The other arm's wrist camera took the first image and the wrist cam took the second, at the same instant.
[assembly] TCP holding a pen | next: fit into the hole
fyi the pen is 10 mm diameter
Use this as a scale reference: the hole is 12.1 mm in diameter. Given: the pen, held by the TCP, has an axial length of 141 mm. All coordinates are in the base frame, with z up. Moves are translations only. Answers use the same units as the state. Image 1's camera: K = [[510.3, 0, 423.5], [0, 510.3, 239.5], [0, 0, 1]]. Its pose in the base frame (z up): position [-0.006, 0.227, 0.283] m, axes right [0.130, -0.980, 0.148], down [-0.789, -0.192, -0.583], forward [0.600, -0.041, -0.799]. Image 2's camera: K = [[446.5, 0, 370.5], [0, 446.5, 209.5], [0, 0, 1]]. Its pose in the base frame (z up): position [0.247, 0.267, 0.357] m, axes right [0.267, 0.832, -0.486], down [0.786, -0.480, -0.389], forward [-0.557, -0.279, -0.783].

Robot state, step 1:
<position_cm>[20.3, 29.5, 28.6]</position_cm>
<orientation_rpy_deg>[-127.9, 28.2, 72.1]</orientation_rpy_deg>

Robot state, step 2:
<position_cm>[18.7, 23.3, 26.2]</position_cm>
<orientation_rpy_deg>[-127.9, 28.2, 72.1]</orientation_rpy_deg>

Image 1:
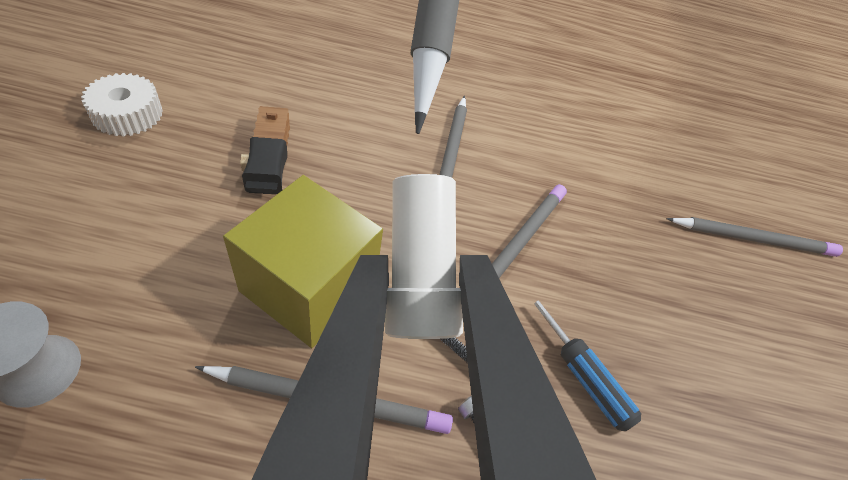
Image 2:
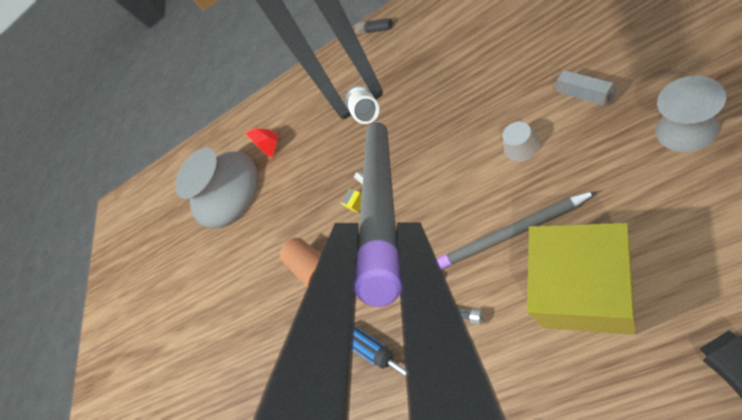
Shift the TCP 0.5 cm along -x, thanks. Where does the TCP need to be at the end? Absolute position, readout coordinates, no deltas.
[18.2, 23.3, 26.2]
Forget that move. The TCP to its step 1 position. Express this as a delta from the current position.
[1.6, 6.2, 2.4]
